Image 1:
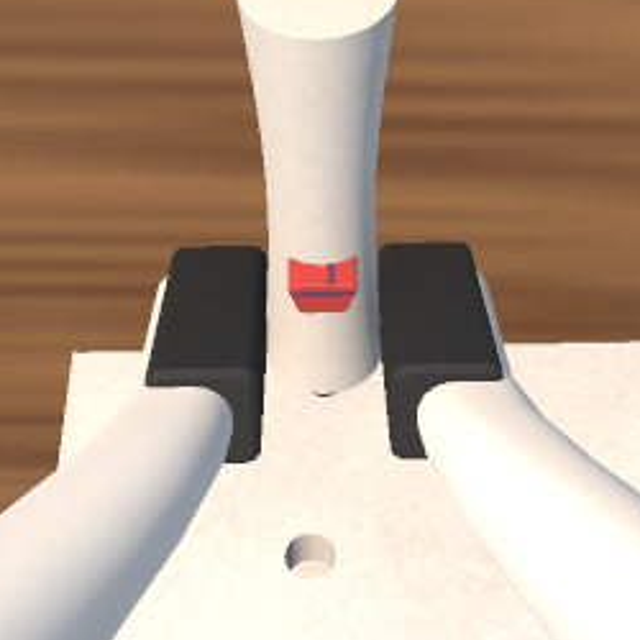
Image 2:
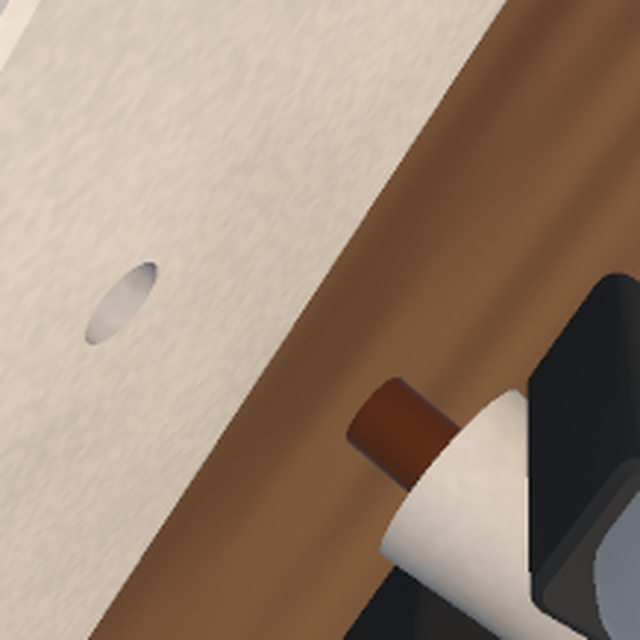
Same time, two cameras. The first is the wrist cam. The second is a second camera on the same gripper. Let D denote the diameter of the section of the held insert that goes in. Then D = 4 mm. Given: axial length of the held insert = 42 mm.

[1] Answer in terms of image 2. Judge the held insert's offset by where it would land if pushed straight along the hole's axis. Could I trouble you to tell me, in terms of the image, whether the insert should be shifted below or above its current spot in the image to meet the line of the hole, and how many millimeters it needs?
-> Below, 3.6 mm
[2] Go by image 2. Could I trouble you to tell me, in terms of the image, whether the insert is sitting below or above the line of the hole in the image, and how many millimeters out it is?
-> Above, 3.6 mm
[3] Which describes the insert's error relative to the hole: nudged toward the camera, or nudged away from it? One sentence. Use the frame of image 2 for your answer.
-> It's nudged away from the camera.
